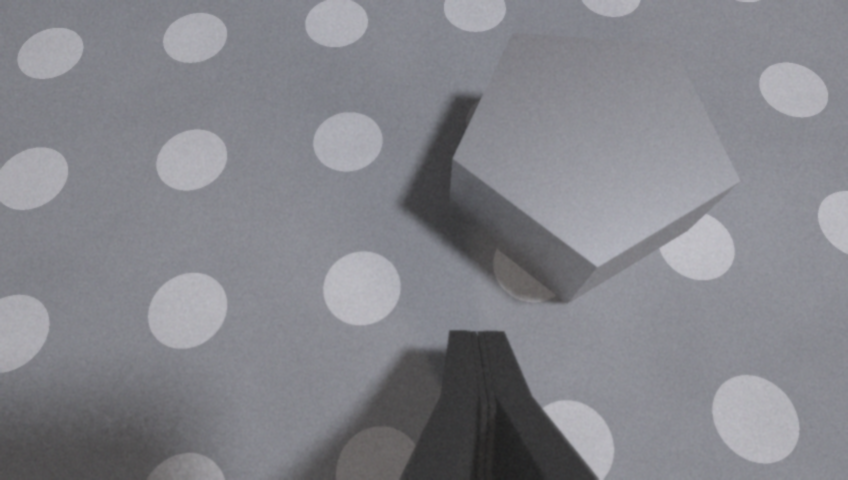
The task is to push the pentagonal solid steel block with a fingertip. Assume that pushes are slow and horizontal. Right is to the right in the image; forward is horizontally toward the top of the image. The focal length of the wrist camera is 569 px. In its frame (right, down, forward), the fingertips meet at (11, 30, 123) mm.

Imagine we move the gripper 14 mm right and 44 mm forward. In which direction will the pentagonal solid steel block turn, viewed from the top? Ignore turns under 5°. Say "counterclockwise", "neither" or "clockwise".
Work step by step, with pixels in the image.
The push goes from (474, 378) to (527, 195).
In the image, it goes mostly up.
The center of mass is at (579, 161).
The push's line passes left of the center of mass.
Pushing up, left of the center of mass, turns it clockwise.
Answer: clockwise
